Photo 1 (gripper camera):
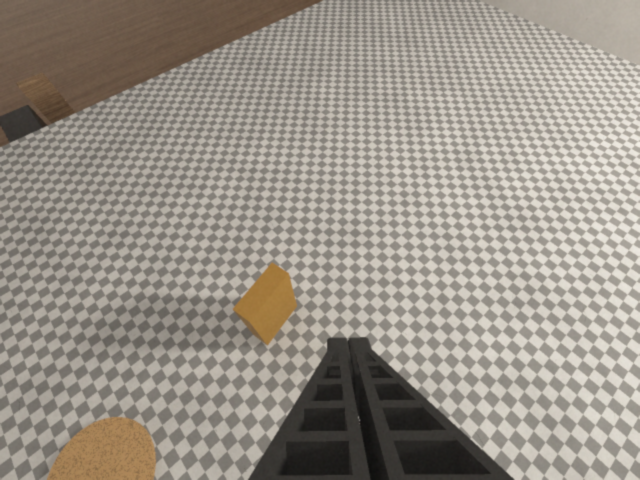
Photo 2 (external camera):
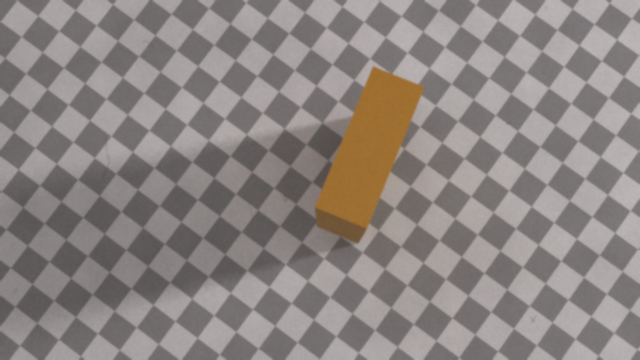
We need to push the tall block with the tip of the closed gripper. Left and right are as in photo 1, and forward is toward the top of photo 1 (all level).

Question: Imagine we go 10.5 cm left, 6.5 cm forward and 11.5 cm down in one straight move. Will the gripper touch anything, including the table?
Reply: Yes
